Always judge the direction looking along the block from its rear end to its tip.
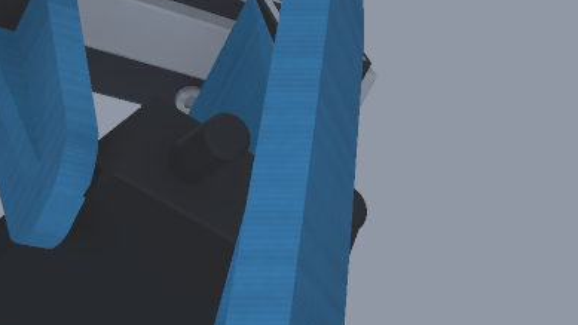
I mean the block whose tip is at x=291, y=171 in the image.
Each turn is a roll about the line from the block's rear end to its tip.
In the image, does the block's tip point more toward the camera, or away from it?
Toward
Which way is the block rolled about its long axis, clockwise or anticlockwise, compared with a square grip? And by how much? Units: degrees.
18° anticlockwise
